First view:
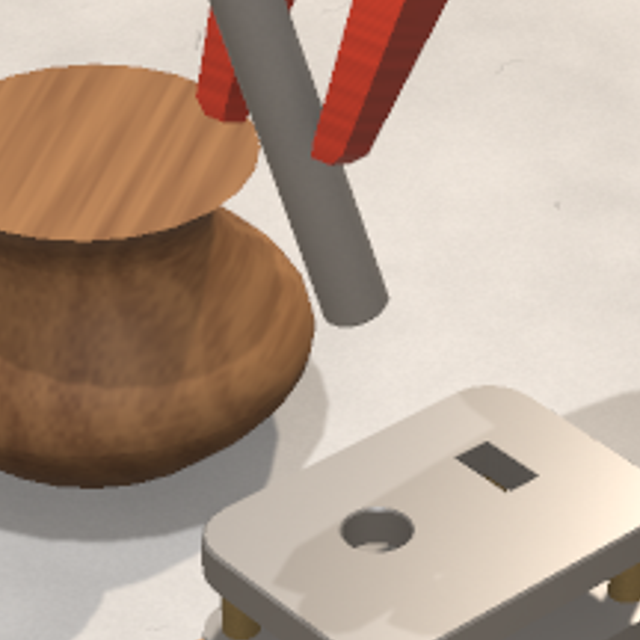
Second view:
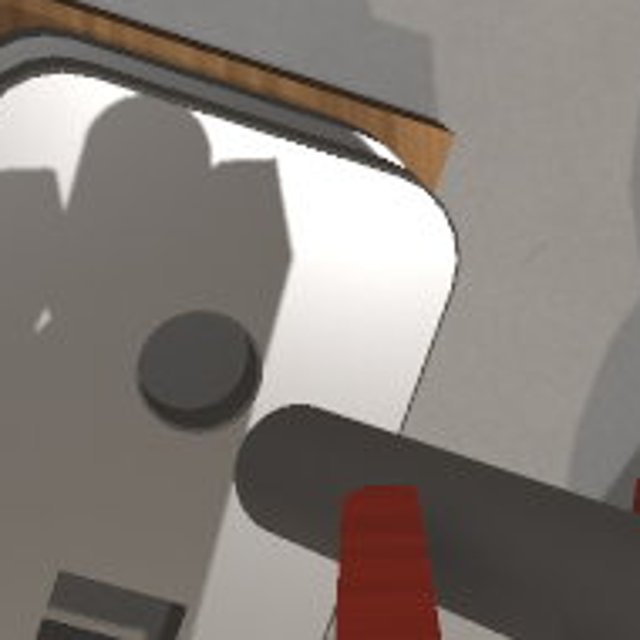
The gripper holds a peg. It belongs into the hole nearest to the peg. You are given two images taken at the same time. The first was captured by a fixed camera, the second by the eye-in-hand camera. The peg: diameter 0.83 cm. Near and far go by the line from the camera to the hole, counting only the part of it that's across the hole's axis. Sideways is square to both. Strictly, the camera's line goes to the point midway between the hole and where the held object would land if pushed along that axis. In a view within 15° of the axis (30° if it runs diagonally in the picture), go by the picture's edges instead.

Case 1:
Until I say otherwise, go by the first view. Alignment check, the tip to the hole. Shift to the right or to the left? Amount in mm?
right, 2.6 mm

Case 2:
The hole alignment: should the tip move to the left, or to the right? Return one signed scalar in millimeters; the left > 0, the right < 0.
-2.6

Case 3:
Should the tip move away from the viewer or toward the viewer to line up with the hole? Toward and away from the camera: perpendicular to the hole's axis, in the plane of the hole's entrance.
away

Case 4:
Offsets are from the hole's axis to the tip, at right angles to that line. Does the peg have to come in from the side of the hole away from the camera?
No

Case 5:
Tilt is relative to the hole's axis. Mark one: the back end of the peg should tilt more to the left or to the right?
right

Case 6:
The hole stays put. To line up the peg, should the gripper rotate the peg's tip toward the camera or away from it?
Rotate the tip 3° away from the camera.

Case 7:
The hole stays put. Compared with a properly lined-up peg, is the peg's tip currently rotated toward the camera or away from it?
The tip is rotated 3° toward the camera.

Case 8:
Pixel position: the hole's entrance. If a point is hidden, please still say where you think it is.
(377, 529)

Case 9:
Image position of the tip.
(357, 310)

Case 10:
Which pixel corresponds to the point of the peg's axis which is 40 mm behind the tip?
(257, 29)

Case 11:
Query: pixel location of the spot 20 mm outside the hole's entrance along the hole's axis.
(378, 401)

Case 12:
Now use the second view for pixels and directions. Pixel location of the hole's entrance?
(199, 372)

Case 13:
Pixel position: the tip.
(291, 468)

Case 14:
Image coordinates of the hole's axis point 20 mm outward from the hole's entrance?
(238, 449)

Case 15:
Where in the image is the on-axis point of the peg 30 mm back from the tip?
(537, 564)

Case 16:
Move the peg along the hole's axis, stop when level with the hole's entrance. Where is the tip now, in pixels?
(214, 328)

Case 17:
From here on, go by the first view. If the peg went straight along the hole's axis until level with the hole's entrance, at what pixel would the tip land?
(356, 540)
